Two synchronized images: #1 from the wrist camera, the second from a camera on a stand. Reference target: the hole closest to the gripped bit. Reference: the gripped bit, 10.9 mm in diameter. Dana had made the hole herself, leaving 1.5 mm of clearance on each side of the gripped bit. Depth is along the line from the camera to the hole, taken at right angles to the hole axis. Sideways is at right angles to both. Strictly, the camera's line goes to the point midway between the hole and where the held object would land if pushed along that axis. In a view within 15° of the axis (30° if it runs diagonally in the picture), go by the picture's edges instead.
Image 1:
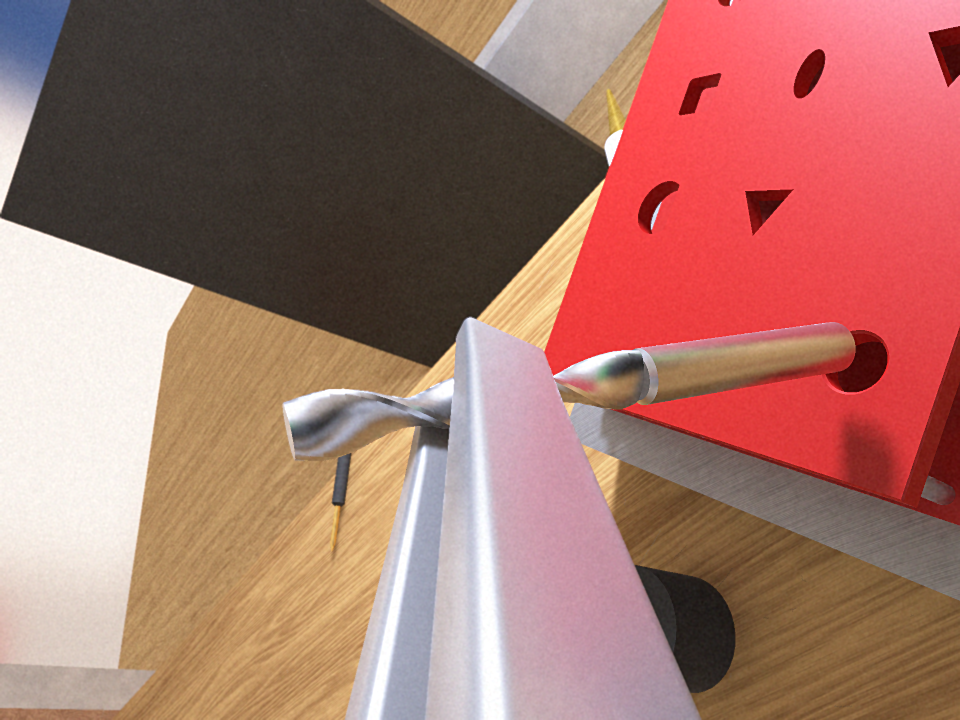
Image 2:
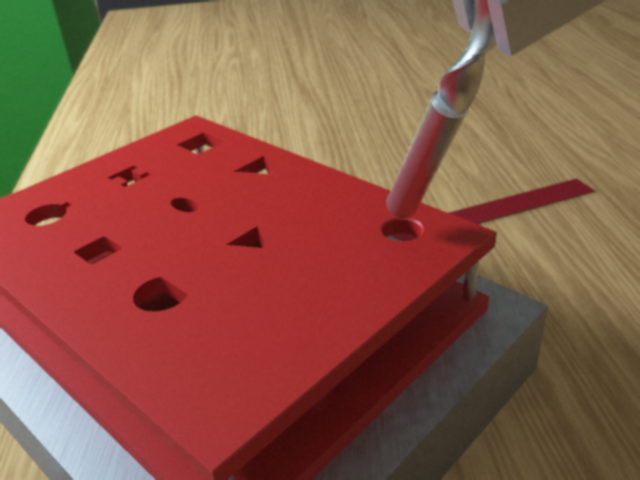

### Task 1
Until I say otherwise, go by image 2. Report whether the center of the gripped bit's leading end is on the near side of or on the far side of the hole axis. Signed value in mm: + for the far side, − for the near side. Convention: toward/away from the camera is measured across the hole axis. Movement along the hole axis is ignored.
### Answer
0.9

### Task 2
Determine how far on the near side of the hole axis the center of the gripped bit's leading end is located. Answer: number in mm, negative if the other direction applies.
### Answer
-0.9

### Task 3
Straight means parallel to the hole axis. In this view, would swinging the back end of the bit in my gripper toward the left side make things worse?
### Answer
No

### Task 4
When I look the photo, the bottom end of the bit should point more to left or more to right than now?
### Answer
right

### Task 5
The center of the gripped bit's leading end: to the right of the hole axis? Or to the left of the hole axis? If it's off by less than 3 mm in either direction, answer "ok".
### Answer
ok

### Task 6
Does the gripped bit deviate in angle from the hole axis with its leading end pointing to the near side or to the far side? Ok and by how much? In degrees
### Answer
far side, 22.4 degrees

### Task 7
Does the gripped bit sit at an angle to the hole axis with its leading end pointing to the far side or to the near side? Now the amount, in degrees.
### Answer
far side, 22.4 degrees
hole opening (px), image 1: [853, 362]
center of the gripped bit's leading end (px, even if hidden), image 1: [837, 346]
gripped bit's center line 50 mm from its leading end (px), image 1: [647, 375]
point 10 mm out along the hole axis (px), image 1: [830, 348]
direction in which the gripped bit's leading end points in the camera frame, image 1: [0.92, -0.12, 0.38]
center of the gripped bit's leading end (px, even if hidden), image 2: [400, 206]
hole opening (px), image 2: [402, 228]
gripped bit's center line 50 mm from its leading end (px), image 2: [448, 107]
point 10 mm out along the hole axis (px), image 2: [402, 204]
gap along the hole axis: 8.7 mm
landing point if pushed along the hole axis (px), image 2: [400, 227]
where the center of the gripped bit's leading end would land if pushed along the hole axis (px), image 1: [856, 358]
